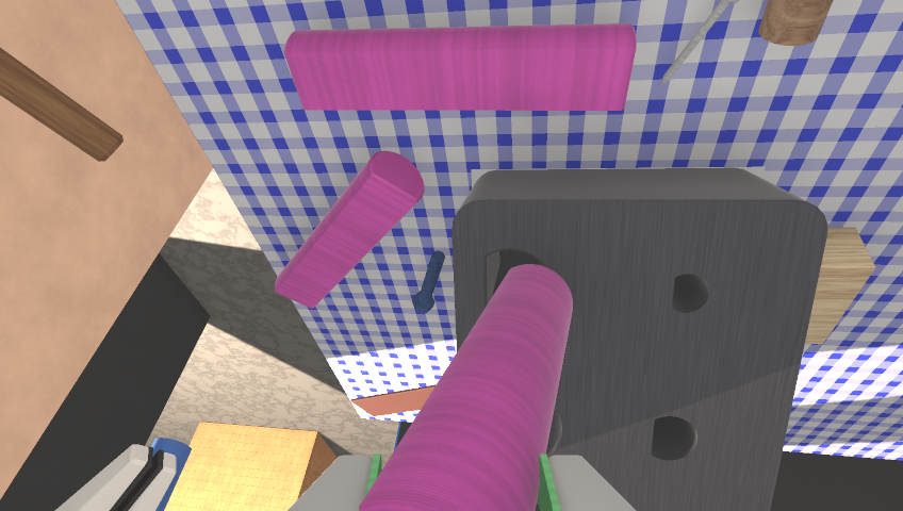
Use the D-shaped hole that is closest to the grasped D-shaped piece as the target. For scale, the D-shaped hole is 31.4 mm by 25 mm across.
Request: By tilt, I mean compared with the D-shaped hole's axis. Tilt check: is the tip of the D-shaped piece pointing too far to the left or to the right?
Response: right

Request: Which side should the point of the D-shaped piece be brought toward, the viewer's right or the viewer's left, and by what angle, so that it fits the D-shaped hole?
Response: The viewer's left, 7°

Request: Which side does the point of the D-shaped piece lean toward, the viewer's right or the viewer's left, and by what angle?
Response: The viewer's right, 7°

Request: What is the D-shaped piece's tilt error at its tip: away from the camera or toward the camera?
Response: The tip is off by 4° away from the camera.

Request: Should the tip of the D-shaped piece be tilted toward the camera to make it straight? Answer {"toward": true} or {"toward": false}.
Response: {"toward": true}

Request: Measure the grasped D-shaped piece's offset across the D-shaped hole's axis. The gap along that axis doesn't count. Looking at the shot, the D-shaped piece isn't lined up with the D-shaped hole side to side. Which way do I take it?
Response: Left

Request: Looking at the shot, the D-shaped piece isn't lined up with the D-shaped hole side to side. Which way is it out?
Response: Right

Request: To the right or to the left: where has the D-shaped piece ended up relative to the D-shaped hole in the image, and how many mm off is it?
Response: To the right, 9 mm

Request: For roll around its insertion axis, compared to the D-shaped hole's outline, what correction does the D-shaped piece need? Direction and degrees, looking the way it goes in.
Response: Counterclockwise 2°

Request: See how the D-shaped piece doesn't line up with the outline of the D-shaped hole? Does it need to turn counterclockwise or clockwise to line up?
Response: counterclockwise

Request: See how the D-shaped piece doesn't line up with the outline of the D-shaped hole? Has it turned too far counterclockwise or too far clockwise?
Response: clockwise

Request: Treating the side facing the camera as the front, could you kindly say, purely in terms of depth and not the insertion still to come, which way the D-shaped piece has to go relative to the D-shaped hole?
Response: Toward the back

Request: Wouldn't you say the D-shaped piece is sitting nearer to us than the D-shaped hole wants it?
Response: Yes

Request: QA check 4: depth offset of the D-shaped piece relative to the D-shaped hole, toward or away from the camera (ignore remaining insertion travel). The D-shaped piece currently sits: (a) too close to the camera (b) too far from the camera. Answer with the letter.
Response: a
